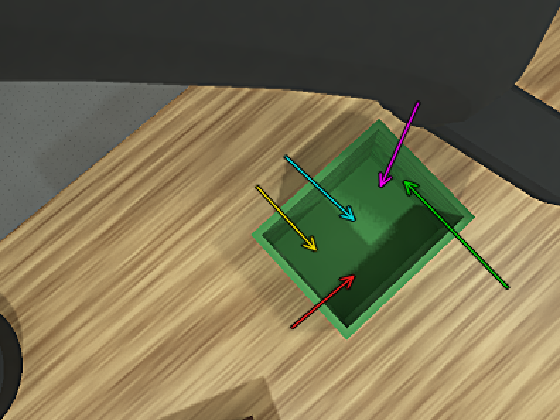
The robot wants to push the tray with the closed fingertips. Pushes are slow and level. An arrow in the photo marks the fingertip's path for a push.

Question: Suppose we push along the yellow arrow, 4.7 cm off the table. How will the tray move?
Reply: It slides, and turns counterclockwise by about 30° (seen from above).
